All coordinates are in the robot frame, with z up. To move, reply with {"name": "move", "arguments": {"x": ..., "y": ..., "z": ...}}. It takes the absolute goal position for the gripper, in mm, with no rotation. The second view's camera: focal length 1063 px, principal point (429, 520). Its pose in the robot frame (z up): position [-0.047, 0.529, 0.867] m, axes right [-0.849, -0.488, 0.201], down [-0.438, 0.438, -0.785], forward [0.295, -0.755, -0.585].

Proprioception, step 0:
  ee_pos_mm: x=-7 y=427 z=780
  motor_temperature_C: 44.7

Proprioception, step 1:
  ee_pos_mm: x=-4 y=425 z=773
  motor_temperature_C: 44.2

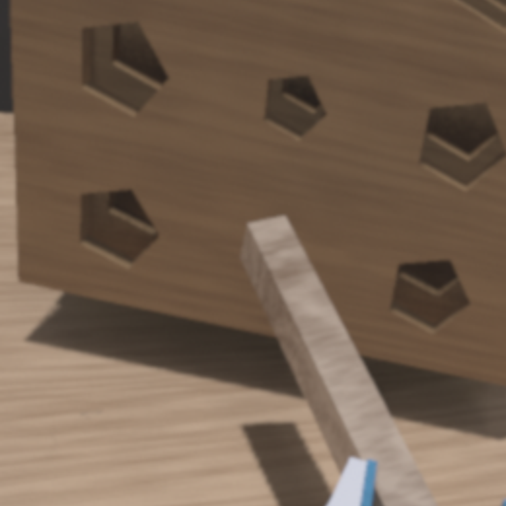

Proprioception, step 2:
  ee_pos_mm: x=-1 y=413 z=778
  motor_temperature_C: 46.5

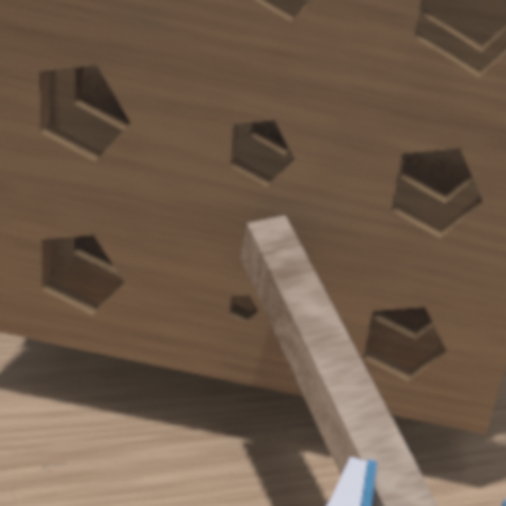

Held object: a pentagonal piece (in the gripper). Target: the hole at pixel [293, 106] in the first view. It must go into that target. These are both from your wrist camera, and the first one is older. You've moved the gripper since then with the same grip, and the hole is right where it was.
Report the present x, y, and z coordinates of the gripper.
x=-1 y=413 z=778

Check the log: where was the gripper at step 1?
x=-4 y=425 z=773

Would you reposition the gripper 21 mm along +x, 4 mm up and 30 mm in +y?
{"name": "move", "arguments": {"x": 20, "y": 443, "z": 782}}
